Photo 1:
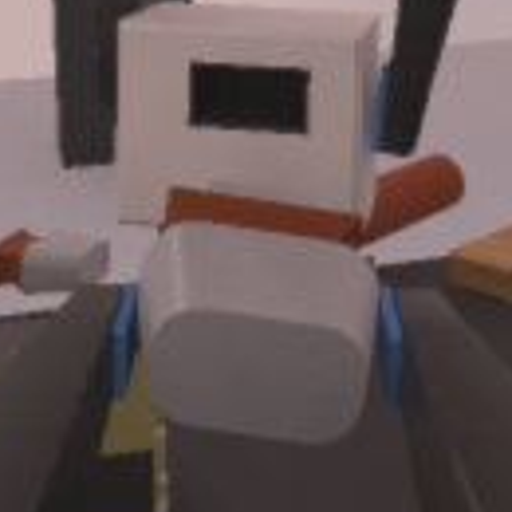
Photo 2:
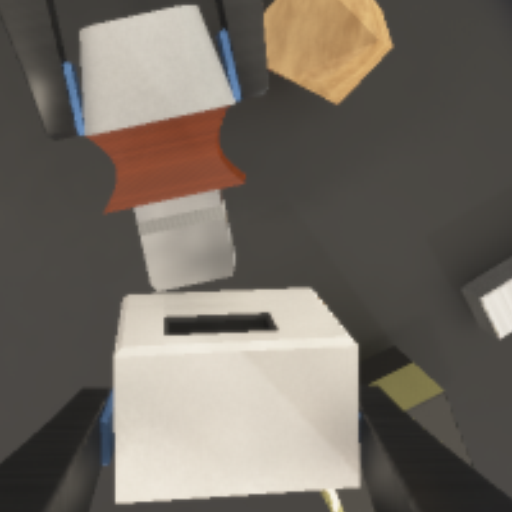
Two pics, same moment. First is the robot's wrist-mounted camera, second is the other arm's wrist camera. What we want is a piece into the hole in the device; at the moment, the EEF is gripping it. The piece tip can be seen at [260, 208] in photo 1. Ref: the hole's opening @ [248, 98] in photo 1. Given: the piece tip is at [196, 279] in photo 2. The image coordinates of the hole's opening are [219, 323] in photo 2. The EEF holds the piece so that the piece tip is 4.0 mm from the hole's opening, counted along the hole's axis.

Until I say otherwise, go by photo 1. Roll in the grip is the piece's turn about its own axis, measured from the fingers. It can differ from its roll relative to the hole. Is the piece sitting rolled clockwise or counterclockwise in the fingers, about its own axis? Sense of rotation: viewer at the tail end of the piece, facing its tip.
clockwise
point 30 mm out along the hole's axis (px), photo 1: [199, 145]

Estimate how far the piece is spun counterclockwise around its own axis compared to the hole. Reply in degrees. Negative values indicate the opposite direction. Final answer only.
-8

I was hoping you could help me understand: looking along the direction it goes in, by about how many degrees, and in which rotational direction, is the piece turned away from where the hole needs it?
8° clockwise

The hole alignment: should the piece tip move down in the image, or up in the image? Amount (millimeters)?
up, 16 mm

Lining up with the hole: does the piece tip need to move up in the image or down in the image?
up
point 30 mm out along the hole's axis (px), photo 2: [217, 158]
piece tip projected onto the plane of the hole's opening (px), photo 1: [265, 200]
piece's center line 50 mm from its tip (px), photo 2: [143, 38]

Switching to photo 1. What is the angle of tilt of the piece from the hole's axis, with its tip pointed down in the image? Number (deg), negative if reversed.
-1

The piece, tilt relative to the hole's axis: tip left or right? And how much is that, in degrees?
left, 12°
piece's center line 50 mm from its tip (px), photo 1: [257, 358]
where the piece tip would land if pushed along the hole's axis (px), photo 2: [196, 299]
